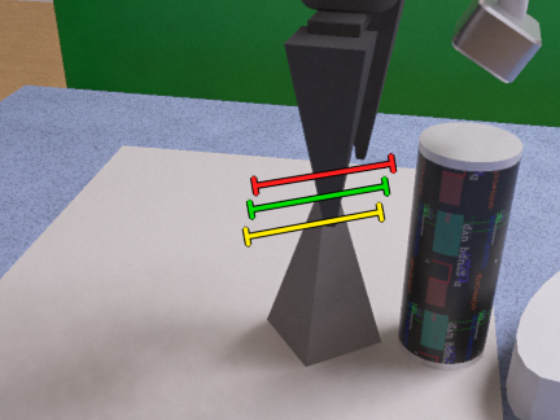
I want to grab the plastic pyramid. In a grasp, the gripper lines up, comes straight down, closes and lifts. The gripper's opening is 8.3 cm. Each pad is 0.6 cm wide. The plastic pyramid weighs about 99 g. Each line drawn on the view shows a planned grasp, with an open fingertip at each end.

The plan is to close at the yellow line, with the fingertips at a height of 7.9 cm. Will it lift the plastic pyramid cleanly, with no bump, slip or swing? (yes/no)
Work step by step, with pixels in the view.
Open fingertips: (246, 236) and (380, 212)
Way in: clear.
The fingers overlap it by 2.6 cm from their tips.
Width at the pads: 1.8 cm
Once gripped, the pads press on it about 15° from head-on.
Weight: about 99 g
Center of mass: (324, 292), 0.0 cm horizontally from the middle of where it's gripped
The pads can hold that.
Answer: yes
